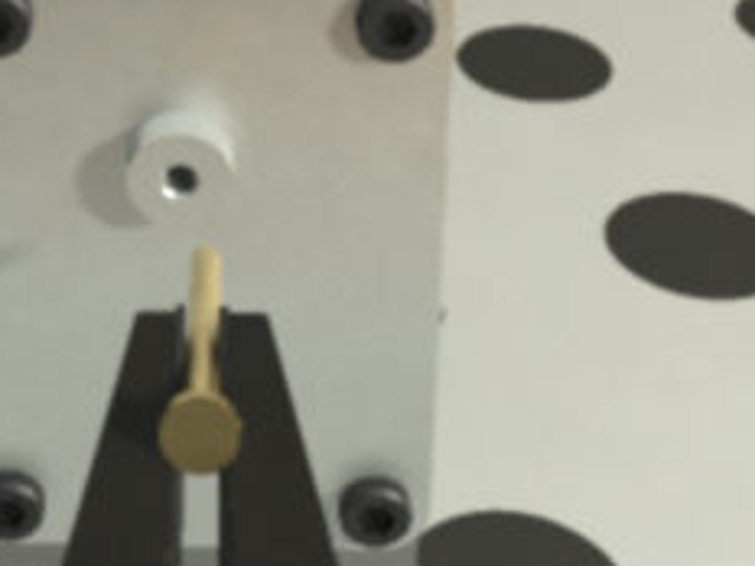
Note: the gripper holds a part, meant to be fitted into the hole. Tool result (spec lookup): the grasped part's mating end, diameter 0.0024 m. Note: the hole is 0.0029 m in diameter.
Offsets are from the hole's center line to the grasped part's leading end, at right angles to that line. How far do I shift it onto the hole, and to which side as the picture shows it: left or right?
2.3 mm to the left

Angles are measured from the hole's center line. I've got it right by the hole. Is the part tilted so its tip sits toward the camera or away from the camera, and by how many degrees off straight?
Tip away from the camera, 15.9°

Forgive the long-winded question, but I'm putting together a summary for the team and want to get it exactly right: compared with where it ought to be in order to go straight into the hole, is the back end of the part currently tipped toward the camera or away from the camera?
Toward

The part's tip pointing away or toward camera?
away

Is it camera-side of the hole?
No.

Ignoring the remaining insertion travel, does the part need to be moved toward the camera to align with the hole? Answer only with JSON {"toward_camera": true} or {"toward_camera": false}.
{"toward_camera": true}

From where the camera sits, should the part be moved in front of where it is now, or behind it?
in front
